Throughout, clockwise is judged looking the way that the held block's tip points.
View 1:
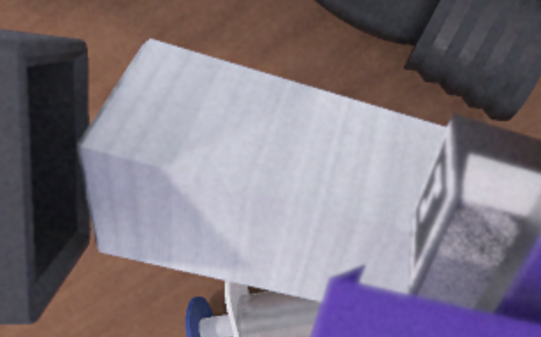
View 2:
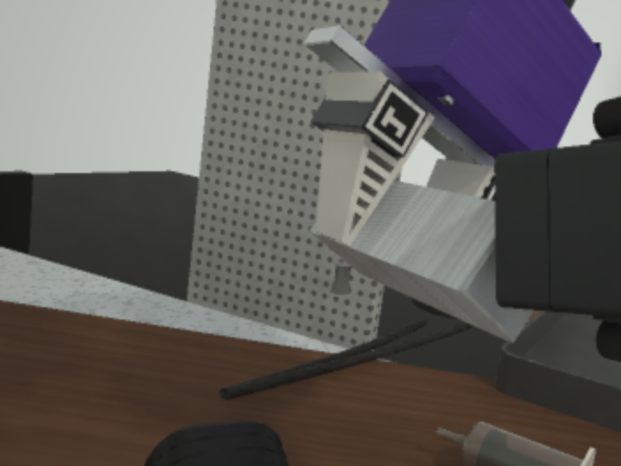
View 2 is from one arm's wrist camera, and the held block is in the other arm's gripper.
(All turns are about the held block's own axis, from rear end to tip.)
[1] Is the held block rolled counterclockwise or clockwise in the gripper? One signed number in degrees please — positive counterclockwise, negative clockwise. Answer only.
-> 11

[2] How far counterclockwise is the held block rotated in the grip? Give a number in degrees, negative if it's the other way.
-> 11
